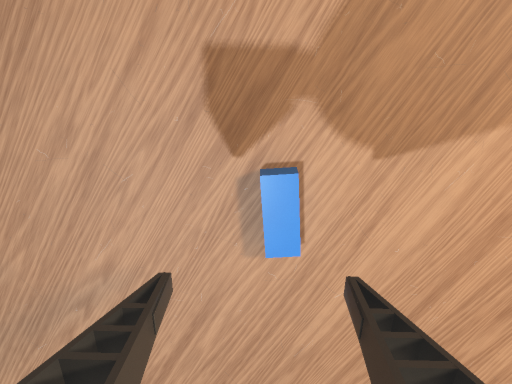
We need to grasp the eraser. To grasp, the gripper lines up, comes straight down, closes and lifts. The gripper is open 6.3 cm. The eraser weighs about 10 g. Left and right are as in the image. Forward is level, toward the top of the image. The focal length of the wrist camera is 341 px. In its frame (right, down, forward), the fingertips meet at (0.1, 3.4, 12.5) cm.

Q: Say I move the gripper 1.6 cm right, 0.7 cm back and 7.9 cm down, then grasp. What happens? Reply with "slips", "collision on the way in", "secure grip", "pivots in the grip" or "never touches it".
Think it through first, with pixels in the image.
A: Open fingertips: (233, 208) and (340, 210)
Their height above the table: 0.5 cm
Way in: clear.
The fingers overlap it by 0.7 cm from their tips.
Width at the pads: 2.1 cm
Once gripped, the pads press on it head-on.
Weight: about 10 g
Center of mass: (280, 213), 0.2 cm horizontally from the middle of where it's gripped
The pads can hold that.
Answer: secure grip

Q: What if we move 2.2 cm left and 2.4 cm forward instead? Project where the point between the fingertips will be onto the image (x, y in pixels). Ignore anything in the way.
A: (194, 225)

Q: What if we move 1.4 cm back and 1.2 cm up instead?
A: (257, 338)

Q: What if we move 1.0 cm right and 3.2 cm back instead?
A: (282, 349)

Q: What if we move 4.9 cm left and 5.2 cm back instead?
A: (143, 383)
